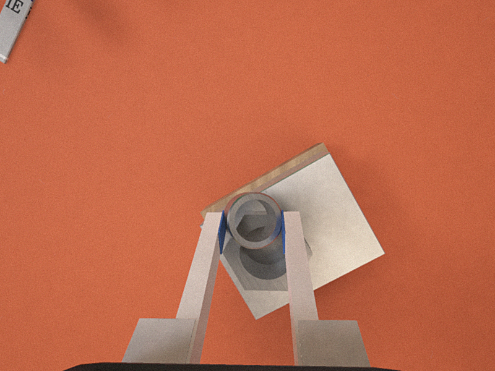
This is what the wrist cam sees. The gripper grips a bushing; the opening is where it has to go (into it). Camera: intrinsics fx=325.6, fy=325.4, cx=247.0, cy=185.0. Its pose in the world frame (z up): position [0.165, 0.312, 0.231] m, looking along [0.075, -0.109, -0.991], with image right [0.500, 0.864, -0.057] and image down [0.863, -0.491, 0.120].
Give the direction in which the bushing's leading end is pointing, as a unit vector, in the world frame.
[0.00, -0.28, -0.96]
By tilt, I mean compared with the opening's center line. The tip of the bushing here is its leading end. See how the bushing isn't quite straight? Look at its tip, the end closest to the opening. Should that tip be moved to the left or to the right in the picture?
Right
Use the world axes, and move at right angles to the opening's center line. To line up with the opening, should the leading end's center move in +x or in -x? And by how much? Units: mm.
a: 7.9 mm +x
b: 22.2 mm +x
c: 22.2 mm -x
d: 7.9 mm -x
b
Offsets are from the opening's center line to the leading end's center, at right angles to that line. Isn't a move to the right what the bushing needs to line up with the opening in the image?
Yes
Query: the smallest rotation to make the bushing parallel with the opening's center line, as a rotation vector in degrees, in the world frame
[16, 0, 0]
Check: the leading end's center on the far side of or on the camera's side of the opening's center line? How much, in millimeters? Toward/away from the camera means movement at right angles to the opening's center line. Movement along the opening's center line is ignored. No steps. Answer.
Camera's side, 19.2 mm
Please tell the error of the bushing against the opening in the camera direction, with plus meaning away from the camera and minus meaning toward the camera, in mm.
-19.2 mm
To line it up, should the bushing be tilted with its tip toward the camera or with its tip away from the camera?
Tilt it 10° with its tip toward the camera.
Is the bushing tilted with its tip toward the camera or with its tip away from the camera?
It's tilted 10° with its tip away from the camera.
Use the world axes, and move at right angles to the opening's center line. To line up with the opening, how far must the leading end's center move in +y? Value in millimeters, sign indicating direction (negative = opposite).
-1.8
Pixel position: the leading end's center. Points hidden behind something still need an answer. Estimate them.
[248, 217]
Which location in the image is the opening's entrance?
[267, 253]
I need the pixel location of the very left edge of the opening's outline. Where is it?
[239, 250]
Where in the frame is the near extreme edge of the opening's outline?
[269, 226]
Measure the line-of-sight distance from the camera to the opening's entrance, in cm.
17.7 cm
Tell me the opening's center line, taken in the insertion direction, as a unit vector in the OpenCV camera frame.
[0.06, -0.12, 0.99]
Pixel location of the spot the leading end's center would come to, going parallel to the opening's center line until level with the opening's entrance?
[249, 215]
